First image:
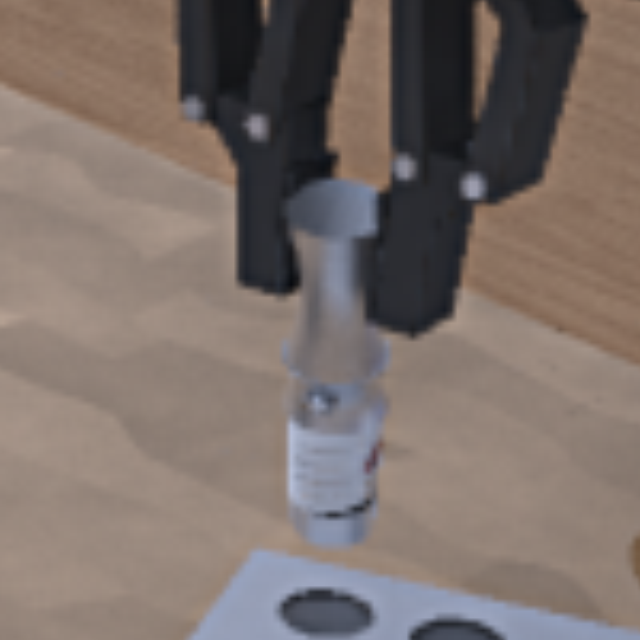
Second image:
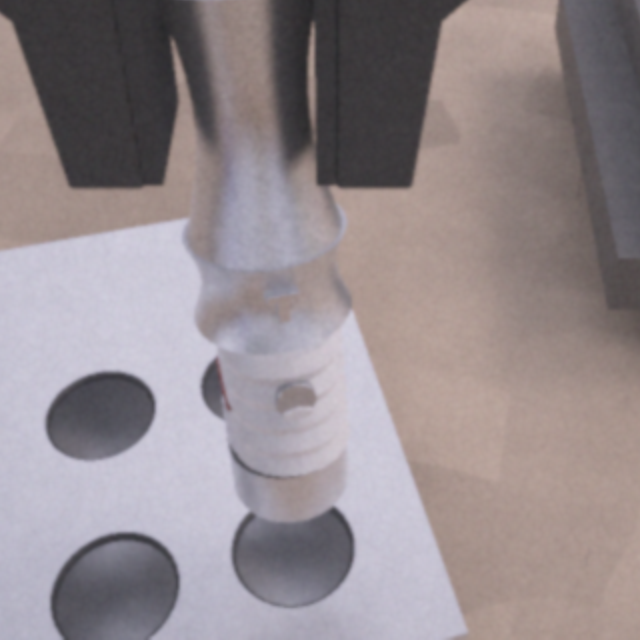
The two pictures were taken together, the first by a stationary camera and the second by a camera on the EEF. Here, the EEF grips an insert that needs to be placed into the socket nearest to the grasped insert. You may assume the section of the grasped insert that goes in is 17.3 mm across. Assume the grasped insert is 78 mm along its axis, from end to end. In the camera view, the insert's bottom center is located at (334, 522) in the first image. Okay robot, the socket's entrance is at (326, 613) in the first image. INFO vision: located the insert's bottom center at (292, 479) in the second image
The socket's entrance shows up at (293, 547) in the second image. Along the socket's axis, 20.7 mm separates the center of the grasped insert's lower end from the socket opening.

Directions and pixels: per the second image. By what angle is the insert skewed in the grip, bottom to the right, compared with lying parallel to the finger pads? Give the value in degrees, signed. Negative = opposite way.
4
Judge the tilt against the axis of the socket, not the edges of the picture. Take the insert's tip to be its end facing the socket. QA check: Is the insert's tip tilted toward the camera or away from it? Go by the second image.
The tip is tilted 12° toward the camera.
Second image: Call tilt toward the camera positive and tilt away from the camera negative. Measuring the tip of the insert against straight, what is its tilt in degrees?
+12°
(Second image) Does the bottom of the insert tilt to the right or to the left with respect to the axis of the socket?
right
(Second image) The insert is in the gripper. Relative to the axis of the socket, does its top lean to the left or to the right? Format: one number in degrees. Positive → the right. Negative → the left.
-2
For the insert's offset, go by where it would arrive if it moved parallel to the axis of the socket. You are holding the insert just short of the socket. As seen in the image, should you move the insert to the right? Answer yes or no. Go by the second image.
No
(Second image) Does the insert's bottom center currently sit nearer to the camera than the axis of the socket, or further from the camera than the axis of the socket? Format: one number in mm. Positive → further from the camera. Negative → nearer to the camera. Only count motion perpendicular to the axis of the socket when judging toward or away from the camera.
-1.6
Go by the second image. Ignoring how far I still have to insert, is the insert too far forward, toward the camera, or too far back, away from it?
It's too far forward.
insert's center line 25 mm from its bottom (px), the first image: (335, 427)
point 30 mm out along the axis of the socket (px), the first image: (336, 487)
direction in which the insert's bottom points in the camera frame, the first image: [0.01, 0.80, 0.60]
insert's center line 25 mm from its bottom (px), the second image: (277, 343)
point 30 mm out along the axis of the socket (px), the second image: (284, 432)
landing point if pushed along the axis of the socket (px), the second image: (297, 556)
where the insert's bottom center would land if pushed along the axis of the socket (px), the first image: (327, 609)
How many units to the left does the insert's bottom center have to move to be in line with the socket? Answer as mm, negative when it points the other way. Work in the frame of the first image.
0.1
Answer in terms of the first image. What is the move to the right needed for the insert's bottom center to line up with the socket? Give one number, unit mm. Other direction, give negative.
-0.1
